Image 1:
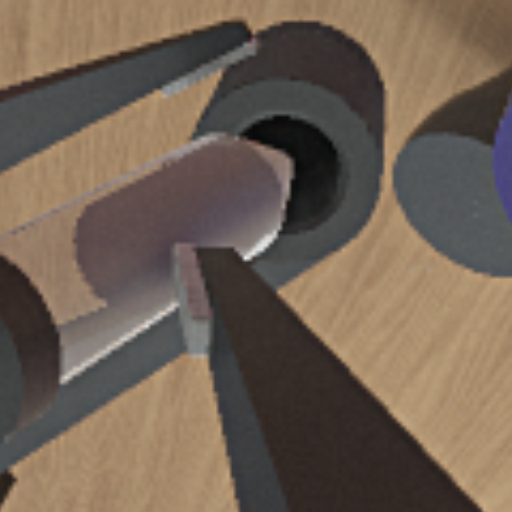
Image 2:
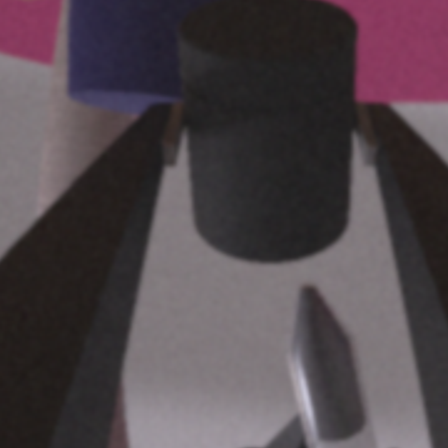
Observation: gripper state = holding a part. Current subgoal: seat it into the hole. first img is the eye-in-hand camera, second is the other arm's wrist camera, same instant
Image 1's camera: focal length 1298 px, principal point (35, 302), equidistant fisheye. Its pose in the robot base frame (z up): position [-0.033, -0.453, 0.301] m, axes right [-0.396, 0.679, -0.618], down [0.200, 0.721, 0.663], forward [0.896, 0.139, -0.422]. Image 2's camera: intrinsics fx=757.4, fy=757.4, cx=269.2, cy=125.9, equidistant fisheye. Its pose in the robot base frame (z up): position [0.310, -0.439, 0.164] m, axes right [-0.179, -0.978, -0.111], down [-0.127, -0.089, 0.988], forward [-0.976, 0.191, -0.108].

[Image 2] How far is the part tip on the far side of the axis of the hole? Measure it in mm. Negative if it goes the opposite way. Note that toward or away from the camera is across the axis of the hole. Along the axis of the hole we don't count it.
7

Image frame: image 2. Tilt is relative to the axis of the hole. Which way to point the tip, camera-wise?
Toward the camera.

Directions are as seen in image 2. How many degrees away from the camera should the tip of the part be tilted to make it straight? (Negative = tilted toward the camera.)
-19°

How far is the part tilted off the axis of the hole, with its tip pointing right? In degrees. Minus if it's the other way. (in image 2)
-12

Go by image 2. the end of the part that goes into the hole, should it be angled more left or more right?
right
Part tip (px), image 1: (279, 166)
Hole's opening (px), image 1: (283, 173)
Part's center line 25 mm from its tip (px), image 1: (195, 214)
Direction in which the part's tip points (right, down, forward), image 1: [0.61, -0.34, 0.72]
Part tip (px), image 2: (306, 286)
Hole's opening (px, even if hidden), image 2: (271, 214)
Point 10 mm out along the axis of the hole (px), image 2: (272, 250)
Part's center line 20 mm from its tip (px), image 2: (322, 354)
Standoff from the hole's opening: 27 mm
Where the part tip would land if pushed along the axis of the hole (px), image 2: (308, 196)
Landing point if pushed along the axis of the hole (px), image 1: (294, 115)
